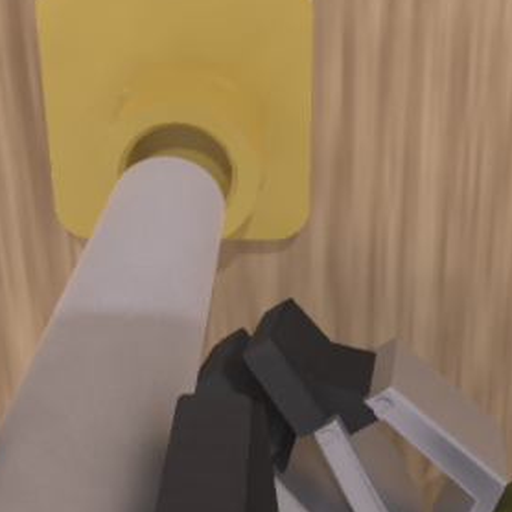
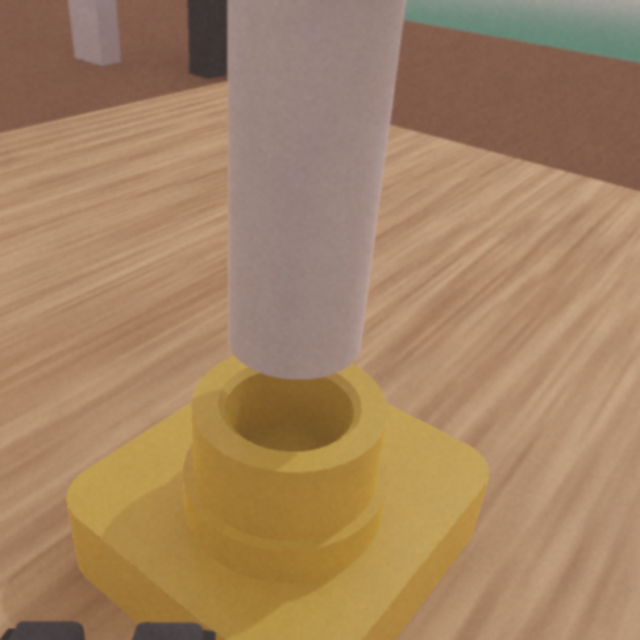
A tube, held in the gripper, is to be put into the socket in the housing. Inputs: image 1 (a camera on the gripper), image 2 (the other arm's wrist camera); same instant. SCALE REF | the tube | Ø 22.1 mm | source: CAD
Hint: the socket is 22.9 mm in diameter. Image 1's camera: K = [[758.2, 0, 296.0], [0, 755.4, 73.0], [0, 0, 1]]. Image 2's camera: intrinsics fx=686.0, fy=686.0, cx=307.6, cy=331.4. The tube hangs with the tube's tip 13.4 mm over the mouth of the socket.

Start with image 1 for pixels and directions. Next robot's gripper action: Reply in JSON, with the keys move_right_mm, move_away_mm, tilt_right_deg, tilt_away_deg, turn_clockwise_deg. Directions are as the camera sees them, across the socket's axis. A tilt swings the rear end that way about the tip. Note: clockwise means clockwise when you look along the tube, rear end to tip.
{"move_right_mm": 0.0, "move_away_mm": 0.0, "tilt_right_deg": 0, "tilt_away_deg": 0, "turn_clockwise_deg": 0}
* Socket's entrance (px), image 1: x=177, y=177
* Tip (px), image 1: x=168, y=208
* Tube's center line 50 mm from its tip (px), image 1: x=110, y=388
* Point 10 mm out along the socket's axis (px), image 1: x=170, y=199
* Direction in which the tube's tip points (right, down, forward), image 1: [-0.01, -0.31, 0.95]
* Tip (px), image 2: x=294, y=339
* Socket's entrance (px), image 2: x=290, y=401
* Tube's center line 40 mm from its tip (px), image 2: x=310, y=92
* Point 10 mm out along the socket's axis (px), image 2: x=293, y=355
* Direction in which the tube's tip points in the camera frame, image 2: [-0.06, 0.83, 0.55]
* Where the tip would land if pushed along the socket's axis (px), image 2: x=290, y=401
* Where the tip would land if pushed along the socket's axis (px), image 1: x=177, y=177
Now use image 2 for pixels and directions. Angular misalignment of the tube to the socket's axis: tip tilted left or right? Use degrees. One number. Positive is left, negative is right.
0
